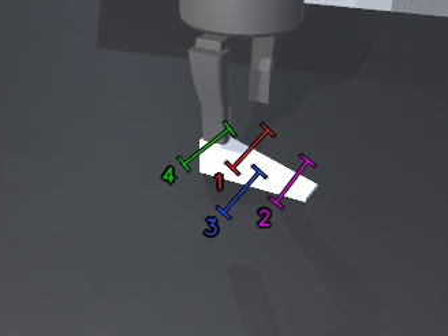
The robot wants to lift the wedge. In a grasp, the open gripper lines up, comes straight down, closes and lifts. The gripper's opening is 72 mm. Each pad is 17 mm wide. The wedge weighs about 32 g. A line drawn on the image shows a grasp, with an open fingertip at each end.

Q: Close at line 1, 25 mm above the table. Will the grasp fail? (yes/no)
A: yes
